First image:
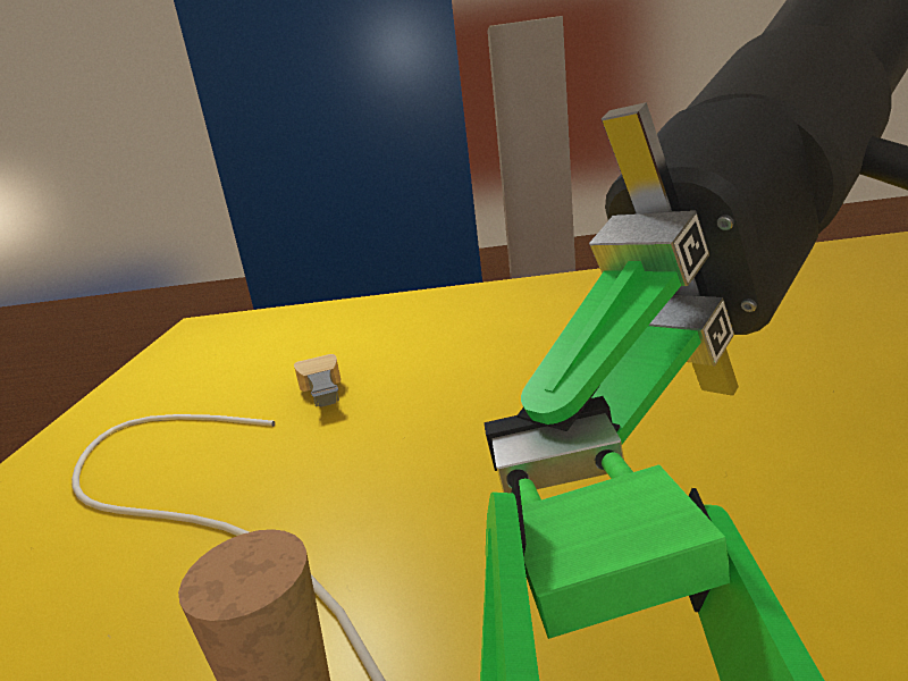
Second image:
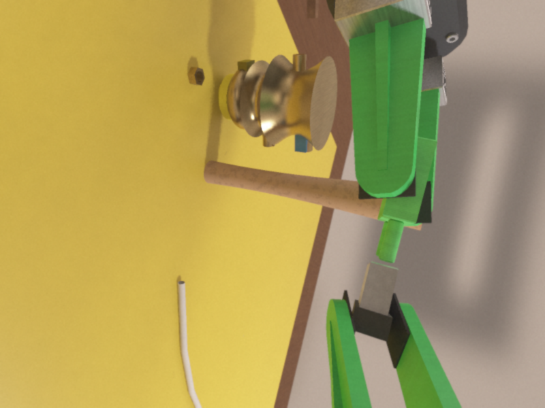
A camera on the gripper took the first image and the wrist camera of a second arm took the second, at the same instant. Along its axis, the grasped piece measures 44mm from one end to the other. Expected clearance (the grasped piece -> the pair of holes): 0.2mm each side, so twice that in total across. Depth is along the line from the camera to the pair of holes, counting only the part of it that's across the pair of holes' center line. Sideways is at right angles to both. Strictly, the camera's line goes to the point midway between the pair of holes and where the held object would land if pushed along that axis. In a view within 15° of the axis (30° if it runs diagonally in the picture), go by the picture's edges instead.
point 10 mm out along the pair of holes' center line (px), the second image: (387, 241)
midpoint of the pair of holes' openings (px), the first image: (561, 469)
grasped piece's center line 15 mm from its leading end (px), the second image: (393, 221)
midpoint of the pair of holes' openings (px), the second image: (381, 266)
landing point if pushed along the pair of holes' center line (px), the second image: (382, 266)
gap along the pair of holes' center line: 2.7 mm
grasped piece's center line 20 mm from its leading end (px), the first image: (593, 518)
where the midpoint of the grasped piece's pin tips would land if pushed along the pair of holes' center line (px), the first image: (565, 468)
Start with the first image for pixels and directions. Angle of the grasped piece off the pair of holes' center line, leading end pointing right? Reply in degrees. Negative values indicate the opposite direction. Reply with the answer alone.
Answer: -6
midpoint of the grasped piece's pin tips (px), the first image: (567, 473)
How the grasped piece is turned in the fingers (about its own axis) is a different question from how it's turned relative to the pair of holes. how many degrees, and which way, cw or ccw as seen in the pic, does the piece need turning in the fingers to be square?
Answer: 19° cw
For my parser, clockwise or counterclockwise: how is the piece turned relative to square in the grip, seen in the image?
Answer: counterclockwise
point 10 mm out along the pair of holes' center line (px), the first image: (569, 491)
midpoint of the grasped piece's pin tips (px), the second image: (383, 259)
